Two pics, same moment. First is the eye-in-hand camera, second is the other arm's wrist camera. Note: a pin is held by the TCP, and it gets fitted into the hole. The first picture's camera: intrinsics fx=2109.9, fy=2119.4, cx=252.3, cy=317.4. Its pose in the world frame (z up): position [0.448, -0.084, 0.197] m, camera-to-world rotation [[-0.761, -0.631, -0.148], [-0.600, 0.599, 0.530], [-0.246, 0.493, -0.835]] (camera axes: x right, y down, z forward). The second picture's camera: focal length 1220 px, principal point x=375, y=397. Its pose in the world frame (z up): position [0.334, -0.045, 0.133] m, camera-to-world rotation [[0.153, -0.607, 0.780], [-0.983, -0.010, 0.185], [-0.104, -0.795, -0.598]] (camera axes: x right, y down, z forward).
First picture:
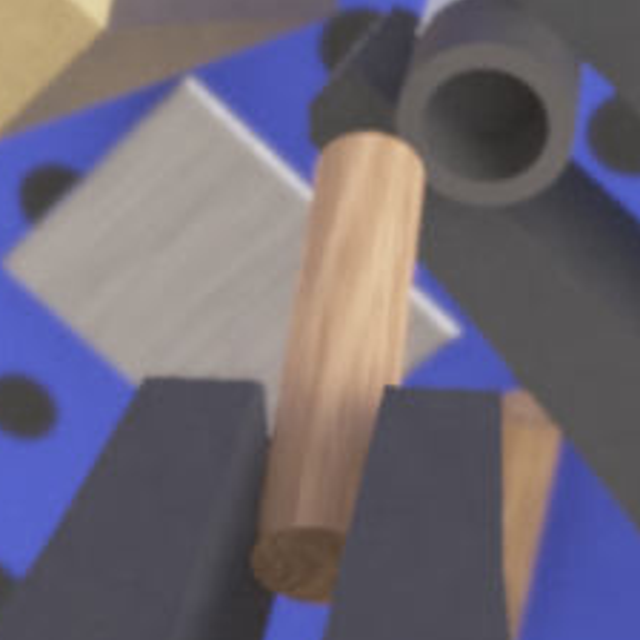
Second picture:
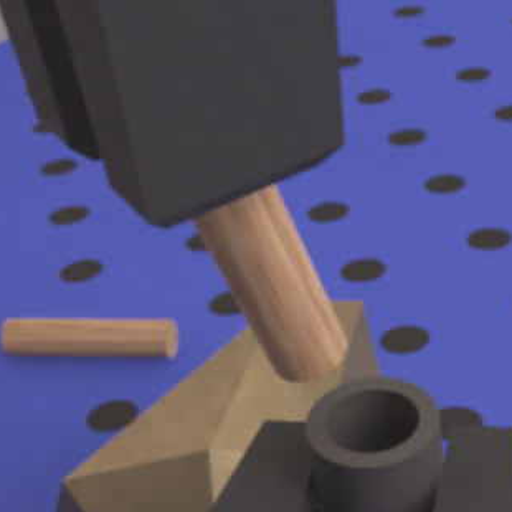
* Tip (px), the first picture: x=369, y=174
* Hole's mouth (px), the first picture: x=485, y=126
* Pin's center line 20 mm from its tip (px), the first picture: x=339, y=388
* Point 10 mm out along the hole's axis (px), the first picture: x=471, y=194
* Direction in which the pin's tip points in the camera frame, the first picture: [0.13, -0.72, 0.68]
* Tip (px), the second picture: x=309, y=351
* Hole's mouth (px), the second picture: x=372, y=420
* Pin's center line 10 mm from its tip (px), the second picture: x=272, y=279
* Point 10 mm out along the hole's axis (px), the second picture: x=360, y=336
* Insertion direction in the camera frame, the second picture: [0.10, 0.75, 0.65]
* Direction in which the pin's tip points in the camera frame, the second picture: [0.28, 0.61, 0.74]
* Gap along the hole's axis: 4.4 mm
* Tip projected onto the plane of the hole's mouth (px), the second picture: x=315, y=387
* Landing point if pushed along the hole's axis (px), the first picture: x=378, y=144
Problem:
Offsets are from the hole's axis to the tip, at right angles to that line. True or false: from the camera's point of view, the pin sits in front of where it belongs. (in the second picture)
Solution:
False
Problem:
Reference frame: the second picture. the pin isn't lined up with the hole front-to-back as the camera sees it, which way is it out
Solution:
back, away from the camera
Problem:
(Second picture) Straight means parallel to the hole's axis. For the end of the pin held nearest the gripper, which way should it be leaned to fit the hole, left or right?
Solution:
right
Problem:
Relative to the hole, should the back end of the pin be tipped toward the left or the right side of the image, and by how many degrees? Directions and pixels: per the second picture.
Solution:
Toward the right side, 11.9 degrees
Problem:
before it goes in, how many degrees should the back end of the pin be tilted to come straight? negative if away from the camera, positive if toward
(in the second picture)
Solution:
-8.0°
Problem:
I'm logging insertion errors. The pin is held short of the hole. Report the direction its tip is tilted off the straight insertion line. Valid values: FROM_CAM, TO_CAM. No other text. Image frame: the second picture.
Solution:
FROM_CAM
